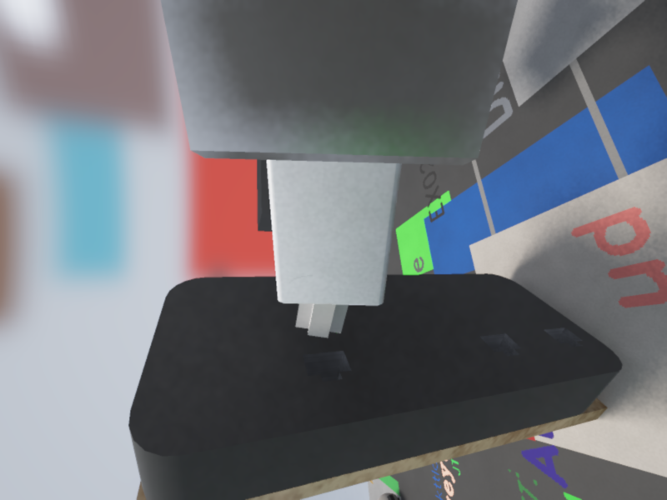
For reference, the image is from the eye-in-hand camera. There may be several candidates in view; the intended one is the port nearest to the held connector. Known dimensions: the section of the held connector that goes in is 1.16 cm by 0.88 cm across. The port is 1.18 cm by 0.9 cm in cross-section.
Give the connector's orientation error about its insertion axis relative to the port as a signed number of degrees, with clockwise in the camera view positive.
17°

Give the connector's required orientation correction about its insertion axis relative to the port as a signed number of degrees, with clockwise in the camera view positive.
-17°

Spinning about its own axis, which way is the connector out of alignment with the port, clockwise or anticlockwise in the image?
It's out clockwise.

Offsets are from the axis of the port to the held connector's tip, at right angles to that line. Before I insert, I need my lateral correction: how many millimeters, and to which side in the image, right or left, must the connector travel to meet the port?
4.3 mm, right

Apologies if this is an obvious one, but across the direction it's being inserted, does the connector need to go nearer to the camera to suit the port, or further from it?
nearer
